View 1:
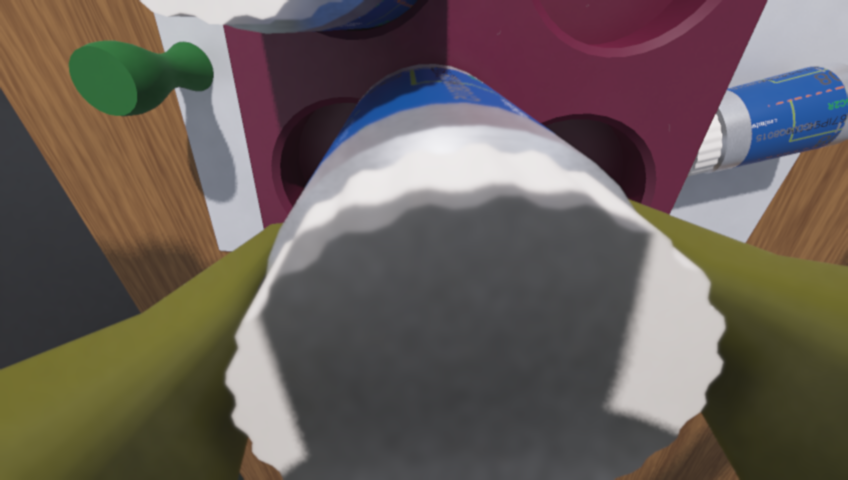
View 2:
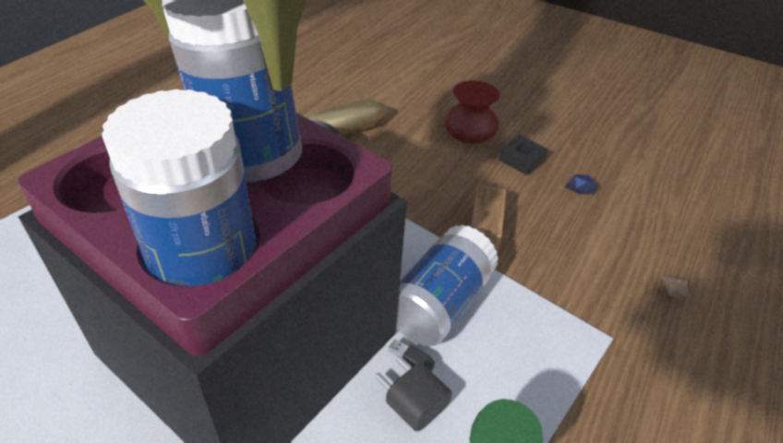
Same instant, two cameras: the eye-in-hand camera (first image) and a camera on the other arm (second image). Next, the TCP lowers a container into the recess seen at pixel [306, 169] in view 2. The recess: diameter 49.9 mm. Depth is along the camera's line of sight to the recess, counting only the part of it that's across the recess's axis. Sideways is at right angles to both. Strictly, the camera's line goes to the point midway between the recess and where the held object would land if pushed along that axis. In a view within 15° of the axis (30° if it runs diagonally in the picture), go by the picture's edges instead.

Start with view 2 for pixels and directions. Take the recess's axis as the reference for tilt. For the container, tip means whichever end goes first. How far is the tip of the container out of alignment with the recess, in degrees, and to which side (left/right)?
4 degrees, right

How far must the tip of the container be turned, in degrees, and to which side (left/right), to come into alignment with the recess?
4 degrees, left

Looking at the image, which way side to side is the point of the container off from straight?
Right

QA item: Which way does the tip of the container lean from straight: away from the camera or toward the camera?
The tip leans 4° toward the camera.

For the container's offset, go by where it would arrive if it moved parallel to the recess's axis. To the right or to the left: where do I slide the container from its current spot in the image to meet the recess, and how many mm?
To the right, 25.0 mm

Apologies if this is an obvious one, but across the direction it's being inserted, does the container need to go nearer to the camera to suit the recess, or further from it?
nearer

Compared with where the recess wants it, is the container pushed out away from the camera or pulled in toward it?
Pushed out
